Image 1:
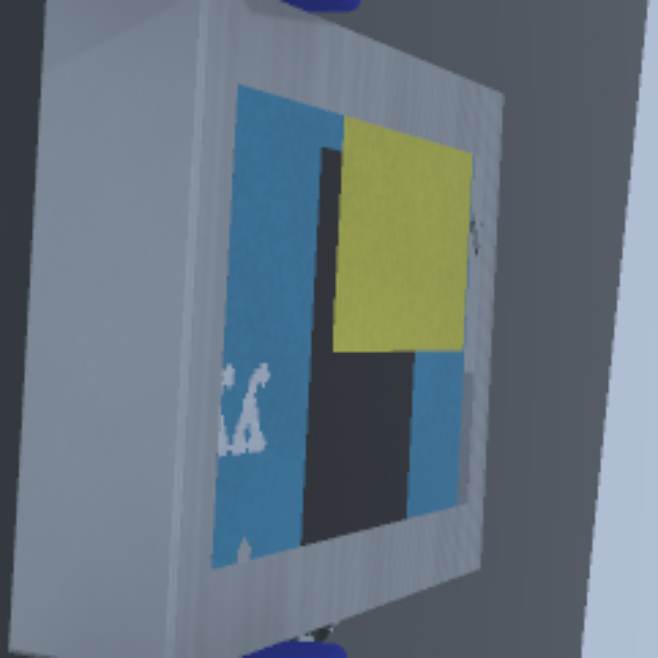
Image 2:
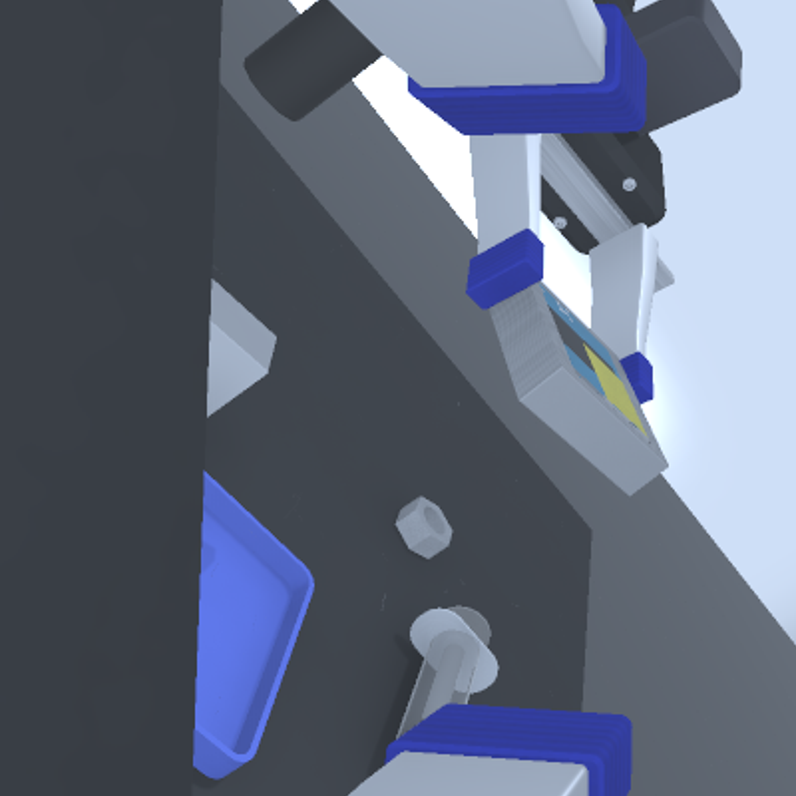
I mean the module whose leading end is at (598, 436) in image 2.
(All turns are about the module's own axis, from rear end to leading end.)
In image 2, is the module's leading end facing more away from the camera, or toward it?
toward
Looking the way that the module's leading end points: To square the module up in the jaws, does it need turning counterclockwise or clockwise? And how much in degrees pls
1.9° counterclockwise
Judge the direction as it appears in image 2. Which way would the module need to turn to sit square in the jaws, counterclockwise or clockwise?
clockwise
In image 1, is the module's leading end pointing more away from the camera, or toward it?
away
